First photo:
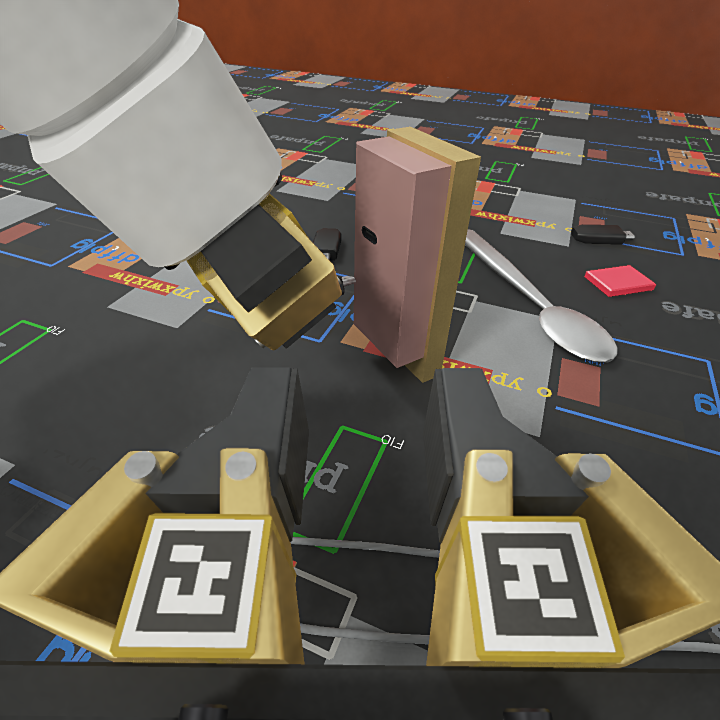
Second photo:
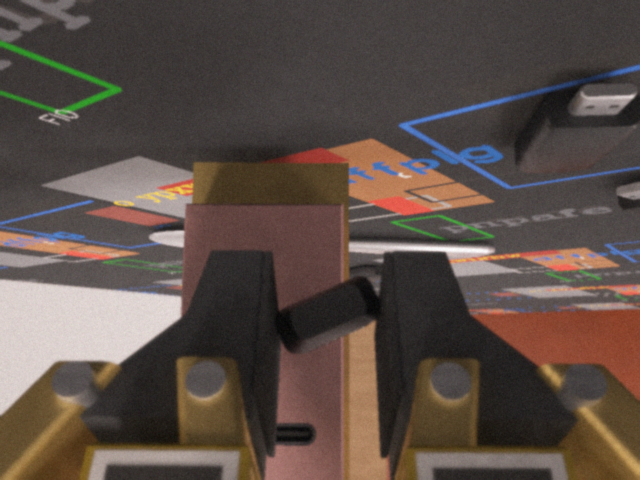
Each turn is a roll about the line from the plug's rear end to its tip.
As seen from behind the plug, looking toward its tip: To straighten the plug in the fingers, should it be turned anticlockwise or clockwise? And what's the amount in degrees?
clockwise, 23.9°

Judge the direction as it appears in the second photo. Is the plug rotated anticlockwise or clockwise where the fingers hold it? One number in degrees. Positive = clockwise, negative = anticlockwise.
-23.9

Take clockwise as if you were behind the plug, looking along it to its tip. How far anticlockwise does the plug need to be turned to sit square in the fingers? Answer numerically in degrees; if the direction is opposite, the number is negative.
-23.9
